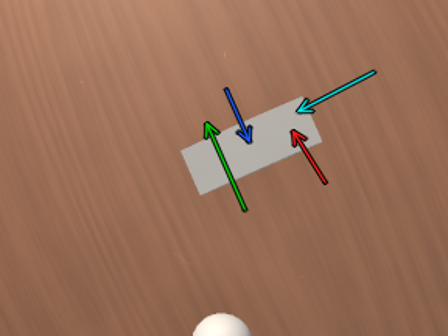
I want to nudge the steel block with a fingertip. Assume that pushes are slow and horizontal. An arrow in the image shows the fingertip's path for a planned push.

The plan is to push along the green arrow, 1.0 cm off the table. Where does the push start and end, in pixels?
From (244, 209) to (206, 123)

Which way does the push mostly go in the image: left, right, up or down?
up

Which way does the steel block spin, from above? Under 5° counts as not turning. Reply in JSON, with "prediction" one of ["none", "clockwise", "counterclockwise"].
{"prediction": "clockwise"}
